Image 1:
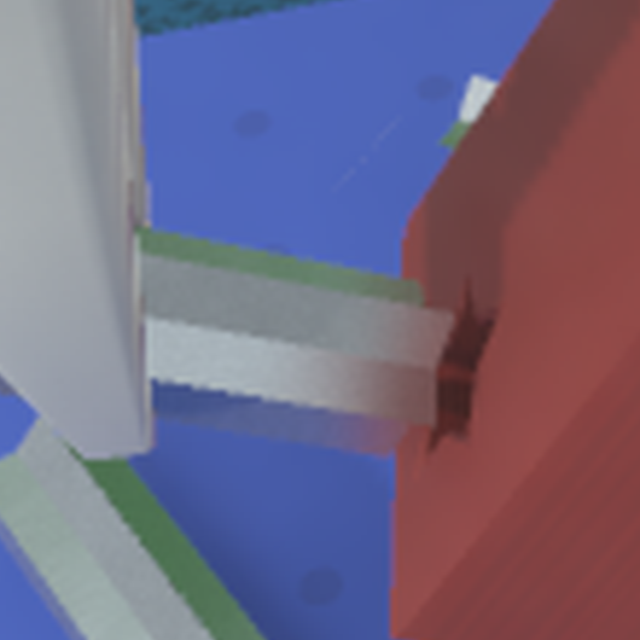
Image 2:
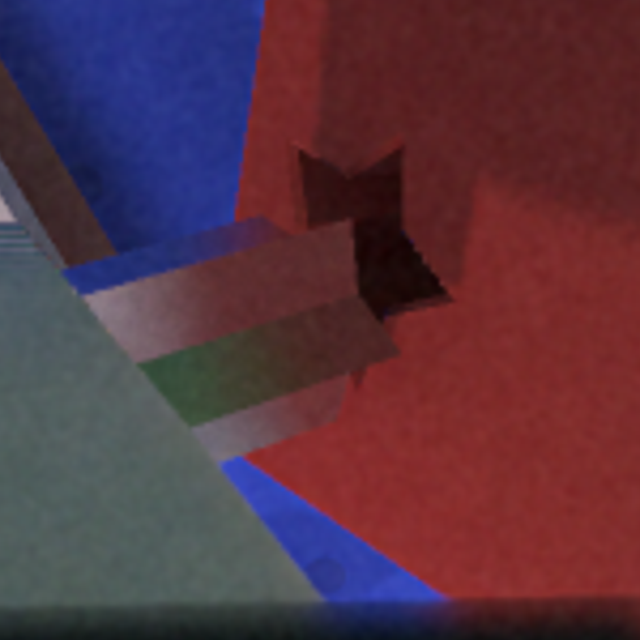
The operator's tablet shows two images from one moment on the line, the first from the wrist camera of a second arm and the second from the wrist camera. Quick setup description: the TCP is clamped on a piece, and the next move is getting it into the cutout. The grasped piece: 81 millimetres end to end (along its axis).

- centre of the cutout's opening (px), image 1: [452, 374]
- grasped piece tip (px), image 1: [416, 369]
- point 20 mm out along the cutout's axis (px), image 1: [282, 325]
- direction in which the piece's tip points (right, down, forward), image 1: [0.88, 0.23, 0.41]
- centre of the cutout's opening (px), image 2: [348, 249]
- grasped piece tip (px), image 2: [319, 308]
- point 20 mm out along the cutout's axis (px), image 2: [171, 276]
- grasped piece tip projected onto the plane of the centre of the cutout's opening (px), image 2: [367, 299]
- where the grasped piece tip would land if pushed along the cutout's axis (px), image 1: [465, 383]
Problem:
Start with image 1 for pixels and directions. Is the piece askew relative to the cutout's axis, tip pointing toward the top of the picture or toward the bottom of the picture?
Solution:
up
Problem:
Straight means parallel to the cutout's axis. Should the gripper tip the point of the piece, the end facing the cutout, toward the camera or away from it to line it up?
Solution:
Toward the camera
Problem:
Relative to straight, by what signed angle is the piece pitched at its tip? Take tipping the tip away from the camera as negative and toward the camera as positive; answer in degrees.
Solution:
-4°
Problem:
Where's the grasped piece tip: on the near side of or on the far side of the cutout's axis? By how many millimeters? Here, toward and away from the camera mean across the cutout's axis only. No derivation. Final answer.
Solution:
4.8 mm to the near side
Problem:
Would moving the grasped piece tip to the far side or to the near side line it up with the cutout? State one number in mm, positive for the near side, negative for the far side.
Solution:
-4.8
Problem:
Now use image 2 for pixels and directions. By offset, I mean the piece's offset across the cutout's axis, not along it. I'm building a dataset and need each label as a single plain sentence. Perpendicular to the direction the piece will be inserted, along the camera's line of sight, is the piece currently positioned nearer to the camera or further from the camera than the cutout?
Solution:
It is positioned nearer to the camera.
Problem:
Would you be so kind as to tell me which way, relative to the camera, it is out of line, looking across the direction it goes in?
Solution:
Toward the camera
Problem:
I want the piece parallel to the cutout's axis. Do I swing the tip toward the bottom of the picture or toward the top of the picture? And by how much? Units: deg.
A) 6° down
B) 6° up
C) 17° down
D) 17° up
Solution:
A
